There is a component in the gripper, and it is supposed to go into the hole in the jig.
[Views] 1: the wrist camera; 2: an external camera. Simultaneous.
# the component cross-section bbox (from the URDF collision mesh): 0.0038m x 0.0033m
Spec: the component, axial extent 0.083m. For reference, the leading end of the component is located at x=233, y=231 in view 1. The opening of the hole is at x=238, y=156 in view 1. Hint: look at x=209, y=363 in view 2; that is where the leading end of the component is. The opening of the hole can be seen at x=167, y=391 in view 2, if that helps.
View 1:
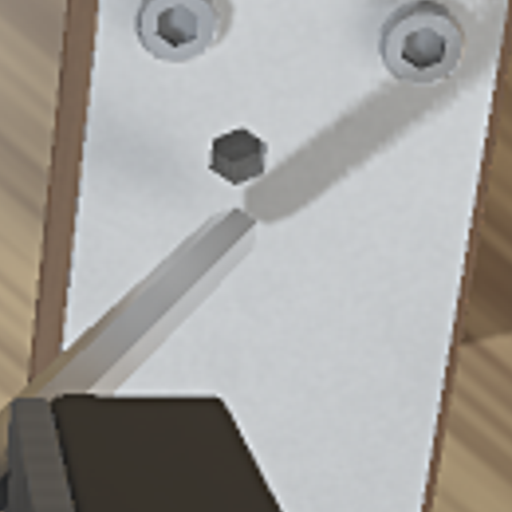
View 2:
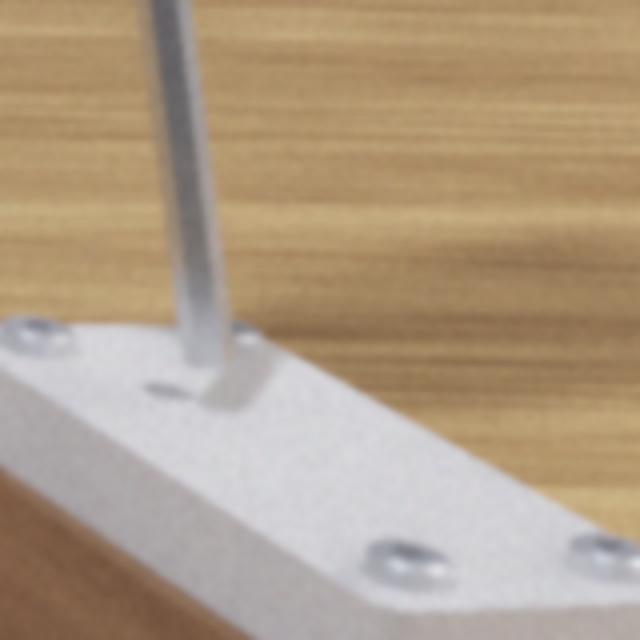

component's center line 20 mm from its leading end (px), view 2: x=175, y=97
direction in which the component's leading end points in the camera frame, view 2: [0.14, 0.96, 0.26]
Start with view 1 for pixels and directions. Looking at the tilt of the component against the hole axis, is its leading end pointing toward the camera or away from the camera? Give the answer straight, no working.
away
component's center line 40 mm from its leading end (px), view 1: x=78, y=382
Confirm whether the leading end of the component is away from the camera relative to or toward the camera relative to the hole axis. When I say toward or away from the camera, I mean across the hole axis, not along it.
away
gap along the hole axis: 3.6 mm
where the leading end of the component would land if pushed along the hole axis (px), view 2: x=200, y=411
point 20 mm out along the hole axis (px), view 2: x=216, y=129
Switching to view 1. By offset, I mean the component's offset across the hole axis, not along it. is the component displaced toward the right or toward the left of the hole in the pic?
toward the left
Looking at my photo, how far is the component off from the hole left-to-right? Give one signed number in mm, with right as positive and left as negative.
-0.9 mm
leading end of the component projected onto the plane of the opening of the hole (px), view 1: x=231, y=212
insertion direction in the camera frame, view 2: [-0.16, 0.96, 0.24]
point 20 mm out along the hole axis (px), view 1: x=249, y=265
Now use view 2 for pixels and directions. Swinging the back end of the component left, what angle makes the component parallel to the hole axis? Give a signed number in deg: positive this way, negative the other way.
-17
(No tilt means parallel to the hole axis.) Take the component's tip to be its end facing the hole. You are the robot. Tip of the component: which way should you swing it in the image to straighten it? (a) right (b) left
b
